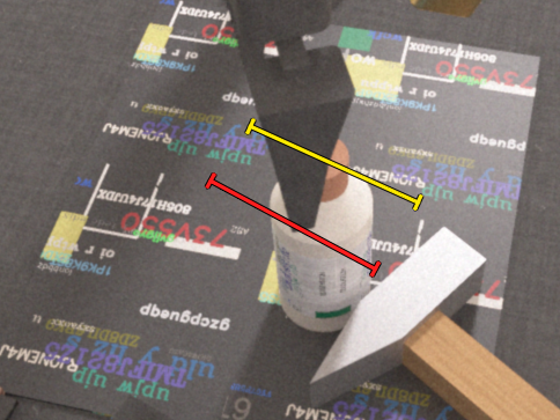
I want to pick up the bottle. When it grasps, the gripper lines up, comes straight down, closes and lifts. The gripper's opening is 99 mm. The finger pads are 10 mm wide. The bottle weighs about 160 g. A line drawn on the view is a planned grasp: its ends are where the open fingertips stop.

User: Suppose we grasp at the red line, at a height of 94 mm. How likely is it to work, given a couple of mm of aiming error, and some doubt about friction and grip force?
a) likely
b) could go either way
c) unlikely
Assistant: c
